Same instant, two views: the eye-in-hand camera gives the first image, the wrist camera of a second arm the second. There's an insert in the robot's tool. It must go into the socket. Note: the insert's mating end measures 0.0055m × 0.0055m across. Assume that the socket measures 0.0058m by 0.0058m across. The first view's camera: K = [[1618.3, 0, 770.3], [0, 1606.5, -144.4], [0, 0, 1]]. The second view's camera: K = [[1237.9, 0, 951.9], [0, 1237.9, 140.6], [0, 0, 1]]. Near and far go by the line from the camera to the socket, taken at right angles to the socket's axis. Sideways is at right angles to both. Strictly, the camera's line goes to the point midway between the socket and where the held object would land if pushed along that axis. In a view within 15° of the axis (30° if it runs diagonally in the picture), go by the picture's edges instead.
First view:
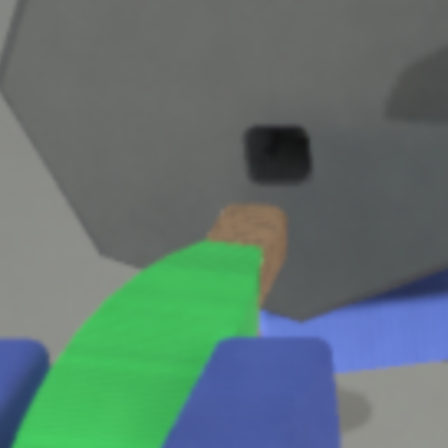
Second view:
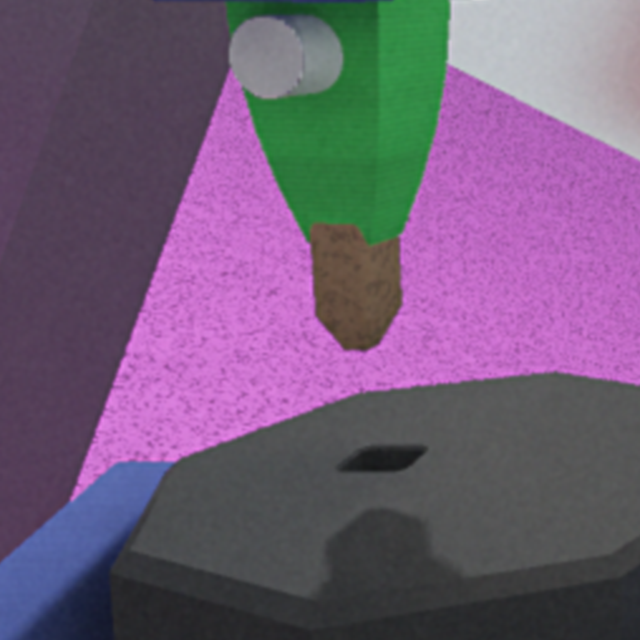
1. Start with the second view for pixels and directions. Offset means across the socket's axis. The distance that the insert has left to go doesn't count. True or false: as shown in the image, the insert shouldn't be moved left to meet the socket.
True

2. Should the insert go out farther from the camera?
Yes

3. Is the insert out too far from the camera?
No

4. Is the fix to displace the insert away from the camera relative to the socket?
Yes
